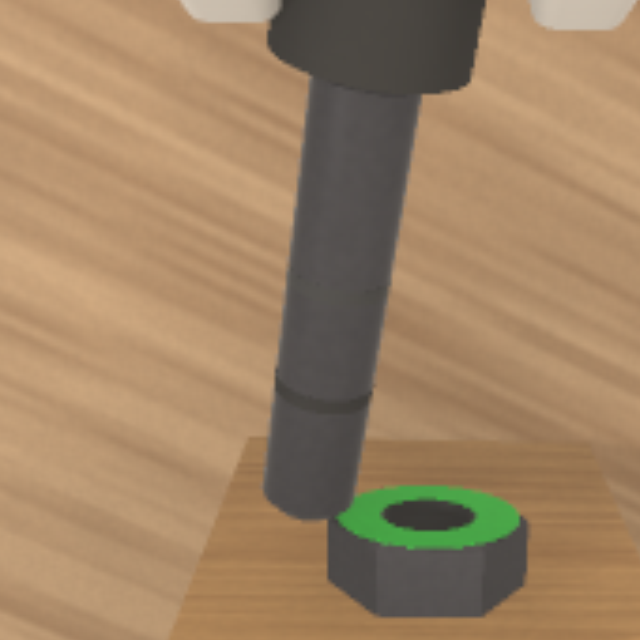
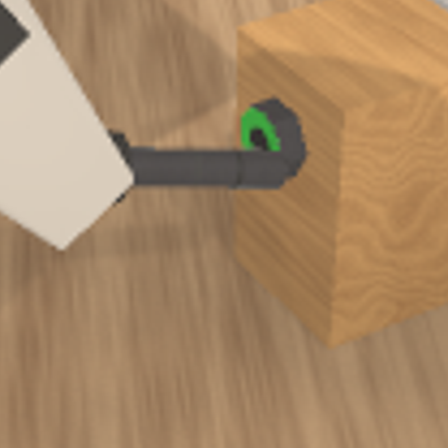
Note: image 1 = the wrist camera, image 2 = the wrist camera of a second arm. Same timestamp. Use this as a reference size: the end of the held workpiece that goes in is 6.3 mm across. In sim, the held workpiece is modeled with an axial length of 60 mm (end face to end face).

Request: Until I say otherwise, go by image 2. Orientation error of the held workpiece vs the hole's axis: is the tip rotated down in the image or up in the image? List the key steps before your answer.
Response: Tip at [283, 169]
20 mm back along its center line: [174, 167]
If it were straight, that would be at [178, 204]
The difference has a component of 36.5 px up in the image
At about 6.28 px/mm, that's 36.5 / 6.28 = 5.8 mm
Its back end leans asin(5.8 / 20) = 17° that way, so its tip points down in the image
=> down
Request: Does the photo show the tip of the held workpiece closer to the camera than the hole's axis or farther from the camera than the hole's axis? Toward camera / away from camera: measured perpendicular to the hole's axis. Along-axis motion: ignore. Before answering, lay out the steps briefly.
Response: Image 2: tip at [283, 169], hole at [260, 145]
Image 1: tip at [307, 502], hole at [428, 515]
Let g be the gap along the axis, d the offset away from image 2's camera, and s the offset downward in image 2
s ≈ 5.0 mm
In image 2 it looks -2.4 mm out along the axis: 0.89 g + 0.46 d = -2.4
In image 1 it looks -8.4 mm across the axis (right is positive): 0.78 d - 0.63 s = -8.4
Solving: g = 0.8 mm, d = -6.7 mm
=> closer
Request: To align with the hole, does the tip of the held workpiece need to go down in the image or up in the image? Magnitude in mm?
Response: up, 5.0 mm
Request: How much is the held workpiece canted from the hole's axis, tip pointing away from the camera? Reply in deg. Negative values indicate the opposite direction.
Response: +2
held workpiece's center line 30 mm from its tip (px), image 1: [370, 58]
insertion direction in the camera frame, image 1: [-0.02, 0.93, 0.37]
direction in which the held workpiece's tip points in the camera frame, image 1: [-0.16, 0.79, 0.59]
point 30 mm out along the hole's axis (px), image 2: [103, 196]
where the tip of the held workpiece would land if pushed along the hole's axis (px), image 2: [287, 168]
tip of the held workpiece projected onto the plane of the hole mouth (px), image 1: [307, 513]
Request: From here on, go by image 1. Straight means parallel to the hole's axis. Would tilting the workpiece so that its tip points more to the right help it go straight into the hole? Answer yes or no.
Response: yes
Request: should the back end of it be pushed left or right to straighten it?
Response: left
